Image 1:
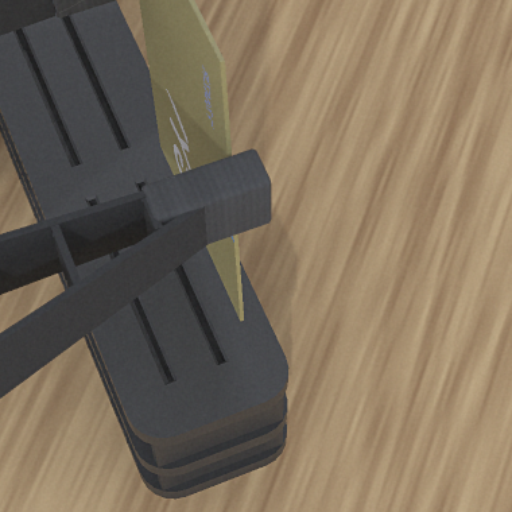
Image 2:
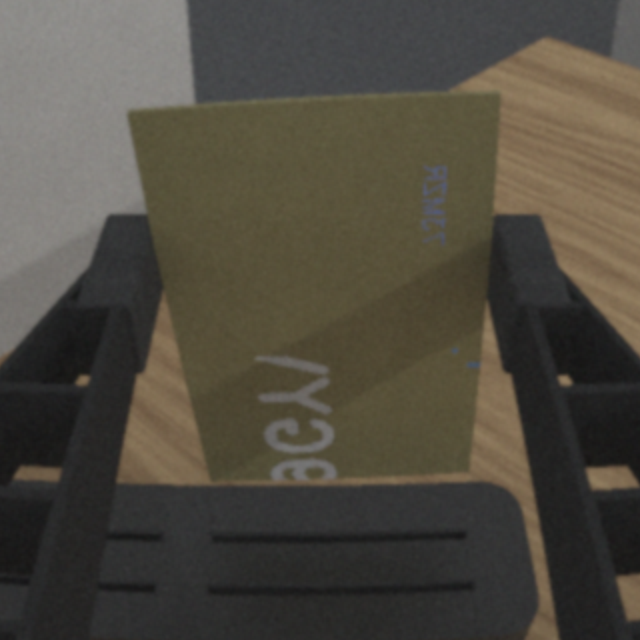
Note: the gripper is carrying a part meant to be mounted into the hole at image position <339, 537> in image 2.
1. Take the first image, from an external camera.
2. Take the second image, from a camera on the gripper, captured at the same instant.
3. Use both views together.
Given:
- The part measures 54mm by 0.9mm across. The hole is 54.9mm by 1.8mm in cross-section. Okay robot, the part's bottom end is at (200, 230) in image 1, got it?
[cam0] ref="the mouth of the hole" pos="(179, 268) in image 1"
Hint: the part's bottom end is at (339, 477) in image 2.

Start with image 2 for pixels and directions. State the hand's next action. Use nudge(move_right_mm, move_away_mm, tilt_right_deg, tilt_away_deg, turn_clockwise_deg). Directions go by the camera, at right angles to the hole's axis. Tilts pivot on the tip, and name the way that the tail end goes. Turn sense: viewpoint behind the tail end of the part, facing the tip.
nudge(0.2, -6.2, 3, 0, -1)
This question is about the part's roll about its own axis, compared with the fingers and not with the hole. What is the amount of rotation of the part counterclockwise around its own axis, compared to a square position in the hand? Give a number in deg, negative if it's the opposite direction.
0
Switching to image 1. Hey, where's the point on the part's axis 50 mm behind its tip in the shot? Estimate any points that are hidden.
(184, 88)
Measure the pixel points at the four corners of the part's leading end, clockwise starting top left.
(162, 151), (166, 150), (242, 315), (238, 317)
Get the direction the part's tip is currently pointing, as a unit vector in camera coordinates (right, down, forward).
[0.04, 0.47, 0.88]
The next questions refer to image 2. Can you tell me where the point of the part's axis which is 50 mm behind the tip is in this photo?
(325, 292)
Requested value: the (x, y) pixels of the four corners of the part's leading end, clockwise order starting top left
(217, 478), (462, 470), (462, 473), (217, 482)
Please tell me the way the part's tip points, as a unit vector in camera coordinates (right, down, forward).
[0.06, 0.78, 0.62]
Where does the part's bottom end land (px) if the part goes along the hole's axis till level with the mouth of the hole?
(338, 514)
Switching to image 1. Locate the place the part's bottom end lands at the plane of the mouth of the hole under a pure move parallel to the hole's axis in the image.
(203, 259)
